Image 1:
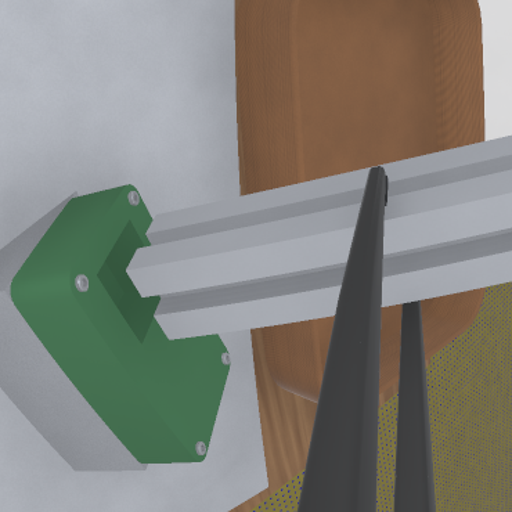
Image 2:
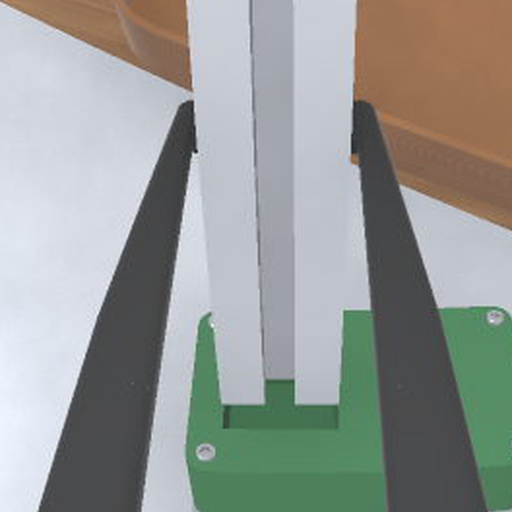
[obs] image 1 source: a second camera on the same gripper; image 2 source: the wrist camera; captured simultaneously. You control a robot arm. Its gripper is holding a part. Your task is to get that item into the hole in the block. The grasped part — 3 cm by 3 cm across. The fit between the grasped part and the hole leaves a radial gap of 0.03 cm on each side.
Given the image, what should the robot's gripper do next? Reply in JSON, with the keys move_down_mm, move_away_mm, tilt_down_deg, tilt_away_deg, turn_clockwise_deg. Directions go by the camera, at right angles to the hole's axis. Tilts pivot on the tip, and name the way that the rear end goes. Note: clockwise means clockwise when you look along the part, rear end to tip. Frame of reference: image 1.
{"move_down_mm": 0.0, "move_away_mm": 0.0, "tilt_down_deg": 0, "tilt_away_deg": 0, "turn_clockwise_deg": 0}
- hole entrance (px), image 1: (134, 281)
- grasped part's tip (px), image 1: (161, 276)
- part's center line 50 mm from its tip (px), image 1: (299, 251)
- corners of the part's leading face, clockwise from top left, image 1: (156, 214), (192, 281), (169, 340), (125, 270)
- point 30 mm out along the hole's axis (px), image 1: (210, 267)
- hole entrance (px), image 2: (281, 384)
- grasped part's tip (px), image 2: (280, 360)
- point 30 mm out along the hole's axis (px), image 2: (279, 314)
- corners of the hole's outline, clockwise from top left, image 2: (228, 342), (335, 342), (338, 429), (222, 428)
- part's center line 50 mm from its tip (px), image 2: (277, 226)
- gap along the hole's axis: 0.0111 m
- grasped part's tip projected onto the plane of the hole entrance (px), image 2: (281, 384)
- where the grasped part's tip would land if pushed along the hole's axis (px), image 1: (134, 281)
